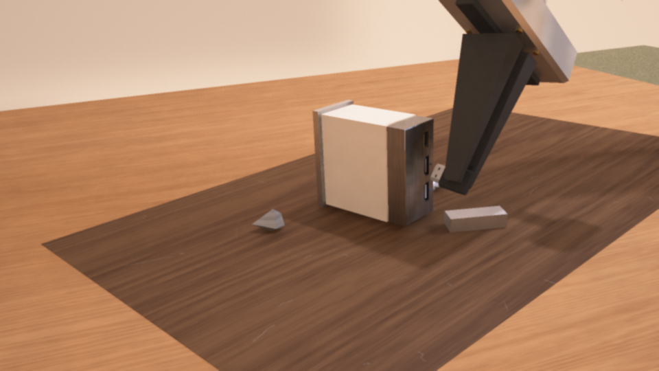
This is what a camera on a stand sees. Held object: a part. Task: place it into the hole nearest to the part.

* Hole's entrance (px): (426, 165)
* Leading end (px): (434, 171)
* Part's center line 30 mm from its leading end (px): (467, 183)
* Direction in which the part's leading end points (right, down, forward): [-0.74, -0.30, 0.60]
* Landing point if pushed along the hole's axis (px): (426, 170)
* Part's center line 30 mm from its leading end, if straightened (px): (467, 179)
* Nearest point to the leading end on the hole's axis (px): (434, 167)

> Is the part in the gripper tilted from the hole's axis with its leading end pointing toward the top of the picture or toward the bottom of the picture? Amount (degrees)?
Up, 5.5°

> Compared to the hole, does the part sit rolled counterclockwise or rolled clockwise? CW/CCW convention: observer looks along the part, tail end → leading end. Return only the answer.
Clockwise

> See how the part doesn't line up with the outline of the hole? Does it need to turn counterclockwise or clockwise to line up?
counterclockwise

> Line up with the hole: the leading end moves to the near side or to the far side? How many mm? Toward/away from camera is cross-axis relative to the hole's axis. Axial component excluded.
Near side, 1.3 mm

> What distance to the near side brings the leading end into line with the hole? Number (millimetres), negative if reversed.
1.3
